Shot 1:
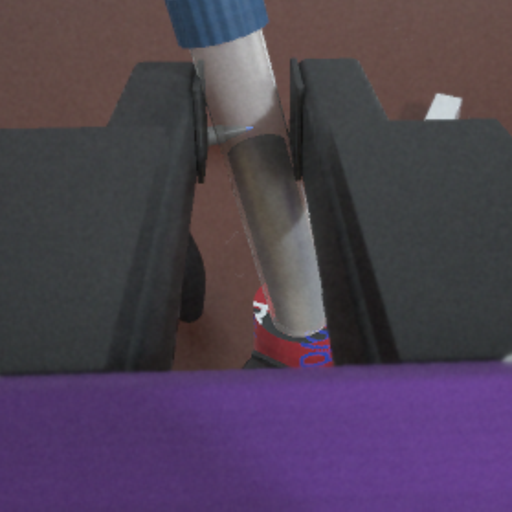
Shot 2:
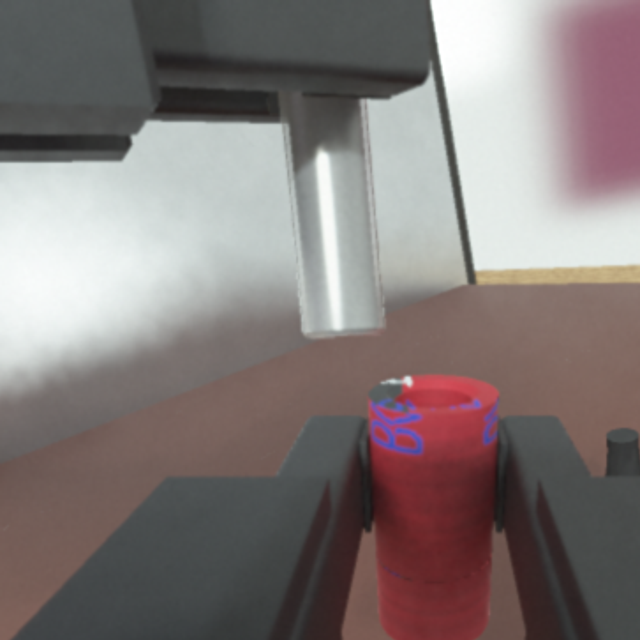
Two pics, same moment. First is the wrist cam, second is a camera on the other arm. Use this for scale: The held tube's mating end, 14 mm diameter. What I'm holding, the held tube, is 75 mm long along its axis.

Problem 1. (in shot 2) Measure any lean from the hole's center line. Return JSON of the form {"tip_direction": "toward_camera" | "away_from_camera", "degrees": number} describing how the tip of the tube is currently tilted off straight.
{"tip_direction": "toward_camera", "degrees": 13.3}

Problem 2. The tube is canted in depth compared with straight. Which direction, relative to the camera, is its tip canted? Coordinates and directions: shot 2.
Toward the camera

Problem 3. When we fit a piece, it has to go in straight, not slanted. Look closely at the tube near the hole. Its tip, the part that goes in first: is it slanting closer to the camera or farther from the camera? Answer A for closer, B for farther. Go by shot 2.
A

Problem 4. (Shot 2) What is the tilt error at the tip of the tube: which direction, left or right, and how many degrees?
Right, 2.8°

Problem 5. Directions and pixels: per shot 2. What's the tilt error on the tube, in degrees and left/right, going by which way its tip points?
2.8° right

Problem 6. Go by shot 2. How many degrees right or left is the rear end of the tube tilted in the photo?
2.8° left.

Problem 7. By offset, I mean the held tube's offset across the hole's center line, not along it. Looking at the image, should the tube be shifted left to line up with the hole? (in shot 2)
No

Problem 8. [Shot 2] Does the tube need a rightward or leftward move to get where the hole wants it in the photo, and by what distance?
Rightward, 15.6 mm

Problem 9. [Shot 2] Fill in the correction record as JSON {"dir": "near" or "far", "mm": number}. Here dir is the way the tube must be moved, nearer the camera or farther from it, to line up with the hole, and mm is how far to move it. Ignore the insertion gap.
{"dir": "far", "mm": 6.1}

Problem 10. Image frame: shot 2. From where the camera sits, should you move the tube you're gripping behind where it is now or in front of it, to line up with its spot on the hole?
Behind

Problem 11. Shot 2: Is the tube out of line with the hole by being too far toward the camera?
Yes
